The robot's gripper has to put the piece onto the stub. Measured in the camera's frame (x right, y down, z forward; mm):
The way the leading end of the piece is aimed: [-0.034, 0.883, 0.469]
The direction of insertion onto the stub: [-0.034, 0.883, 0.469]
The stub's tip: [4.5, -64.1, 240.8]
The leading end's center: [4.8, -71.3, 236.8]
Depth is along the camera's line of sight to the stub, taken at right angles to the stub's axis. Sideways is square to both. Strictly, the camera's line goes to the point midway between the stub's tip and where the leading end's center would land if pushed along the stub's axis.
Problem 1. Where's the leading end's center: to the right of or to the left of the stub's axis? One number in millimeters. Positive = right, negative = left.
0.1

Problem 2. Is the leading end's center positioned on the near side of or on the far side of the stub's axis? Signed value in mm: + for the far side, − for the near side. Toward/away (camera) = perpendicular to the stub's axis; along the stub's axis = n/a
-0.1

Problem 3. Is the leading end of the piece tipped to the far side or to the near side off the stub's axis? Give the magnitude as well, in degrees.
0.0°
